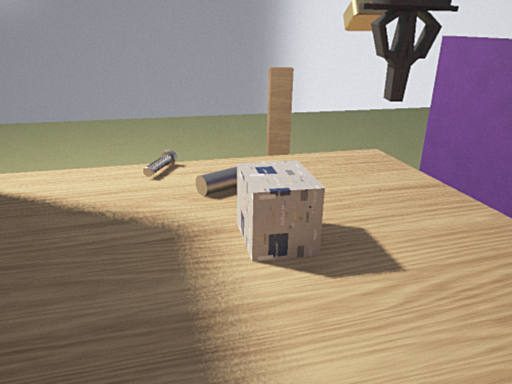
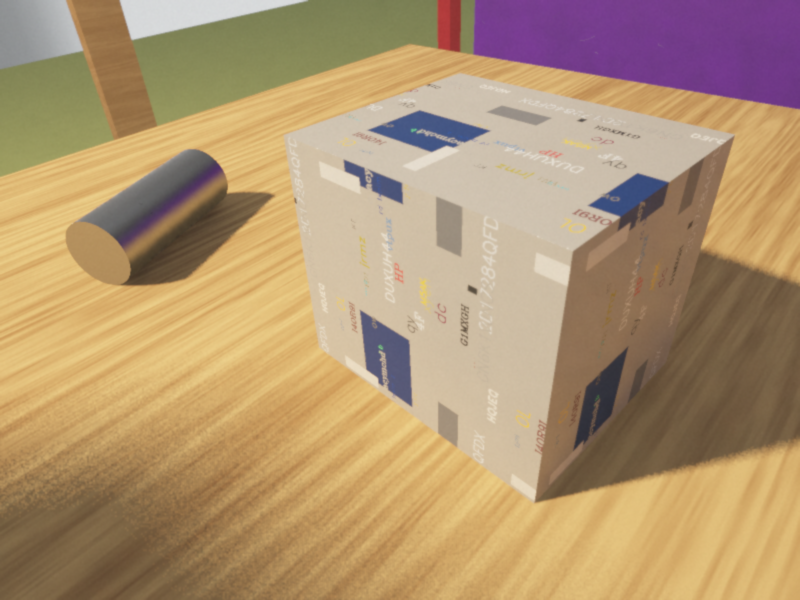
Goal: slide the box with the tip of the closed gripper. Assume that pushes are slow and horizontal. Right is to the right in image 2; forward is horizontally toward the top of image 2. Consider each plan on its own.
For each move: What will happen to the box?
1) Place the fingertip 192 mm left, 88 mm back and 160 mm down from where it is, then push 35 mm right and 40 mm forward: It slides, and turns clockwise by about 20° (seen from above).
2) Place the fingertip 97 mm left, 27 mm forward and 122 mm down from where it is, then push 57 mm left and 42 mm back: It slides, and turns counterclockwise by about 35° (seen from above).
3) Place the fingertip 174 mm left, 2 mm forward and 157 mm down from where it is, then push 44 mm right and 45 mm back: It slides along with almost no turn.
